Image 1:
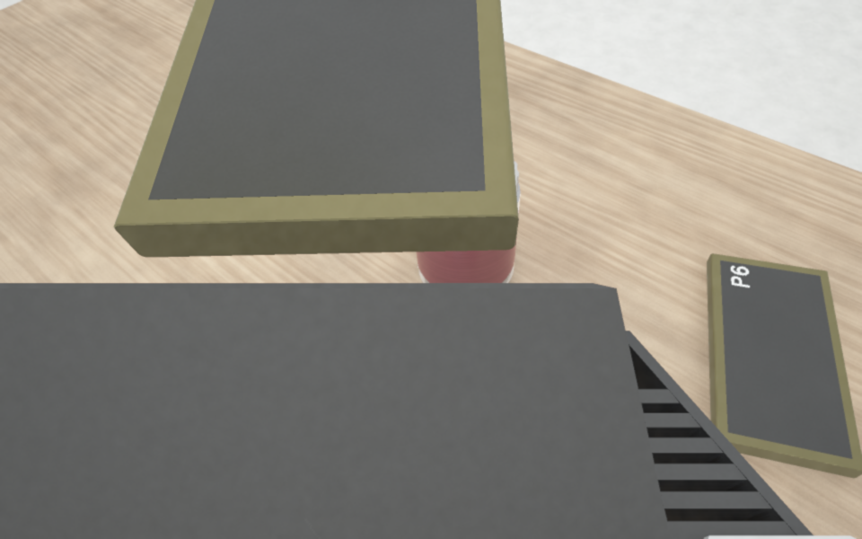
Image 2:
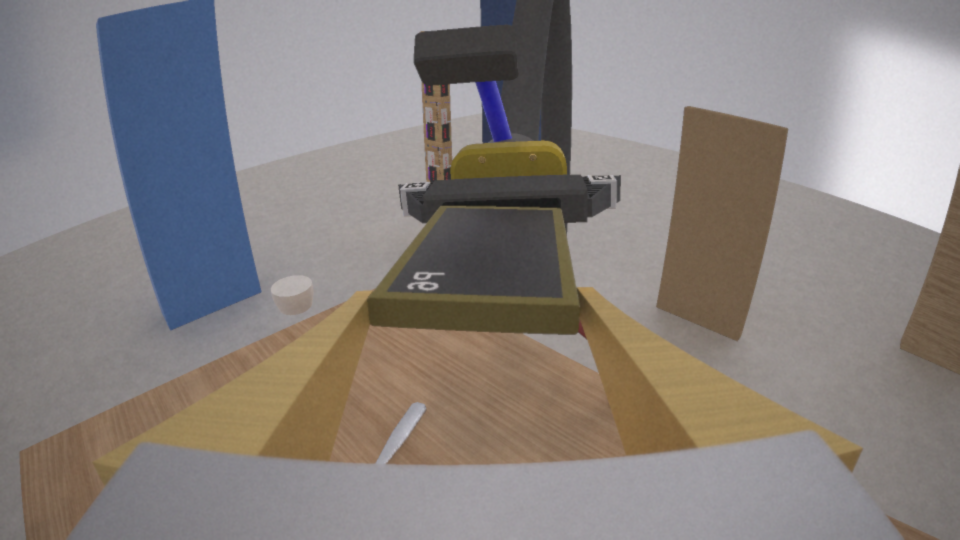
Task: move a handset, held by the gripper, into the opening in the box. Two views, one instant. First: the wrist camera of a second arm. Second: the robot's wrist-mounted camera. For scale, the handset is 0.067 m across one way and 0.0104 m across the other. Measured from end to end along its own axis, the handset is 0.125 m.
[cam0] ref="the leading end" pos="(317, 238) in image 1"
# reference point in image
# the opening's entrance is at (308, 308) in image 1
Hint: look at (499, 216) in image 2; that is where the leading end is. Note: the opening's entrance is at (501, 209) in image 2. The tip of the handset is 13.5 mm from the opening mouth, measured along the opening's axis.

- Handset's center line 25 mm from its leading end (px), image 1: (332, 129)
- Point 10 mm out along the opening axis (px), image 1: (315, 256)
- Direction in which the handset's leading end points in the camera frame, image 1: [-0.01, 0.86, -0.51]
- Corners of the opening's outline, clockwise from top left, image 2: (441, 202), (560, 197), (561, 216), (443, 221)
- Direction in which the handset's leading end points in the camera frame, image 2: [0.11, -0.35, 0.93]
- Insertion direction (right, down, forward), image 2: [0.09, -0.40, 0.91]
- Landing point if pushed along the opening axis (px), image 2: (501, 208)
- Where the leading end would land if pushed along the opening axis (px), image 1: (308, 307)
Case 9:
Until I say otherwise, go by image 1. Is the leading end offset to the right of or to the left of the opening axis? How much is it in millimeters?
0 mm
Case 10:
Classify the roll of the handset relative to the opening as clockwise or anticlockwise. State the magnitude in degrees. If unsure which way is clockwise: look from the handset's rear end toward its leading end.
3° clockwise
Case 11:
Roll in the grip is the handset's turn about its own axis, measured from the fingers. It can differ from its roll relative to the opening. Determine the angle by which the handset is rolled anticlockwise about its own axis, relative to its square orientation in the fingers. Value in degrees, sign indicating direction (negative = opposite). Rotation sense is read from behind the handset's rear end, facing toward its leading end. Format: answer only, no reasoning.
0
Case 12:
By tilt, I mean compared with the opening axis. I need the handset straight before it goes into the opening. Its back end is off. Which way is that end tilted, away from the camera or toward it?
Toward the camera.
